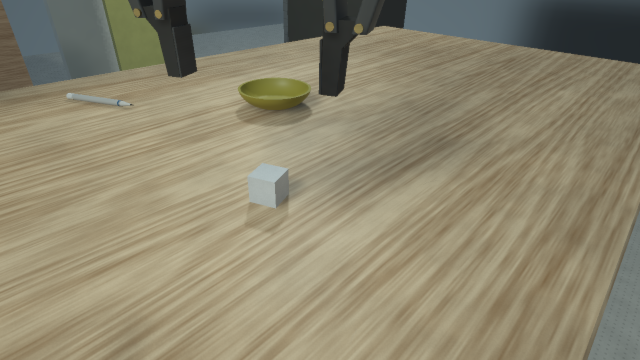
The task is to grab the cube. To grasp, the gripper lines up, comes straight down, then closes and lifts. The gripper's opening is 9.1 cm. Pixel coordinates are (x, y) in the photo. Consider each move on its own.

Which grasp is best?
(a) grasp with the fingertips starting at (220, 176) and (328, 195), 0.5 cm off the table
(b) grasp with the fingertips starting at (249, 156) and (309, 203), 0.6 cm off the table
(a)
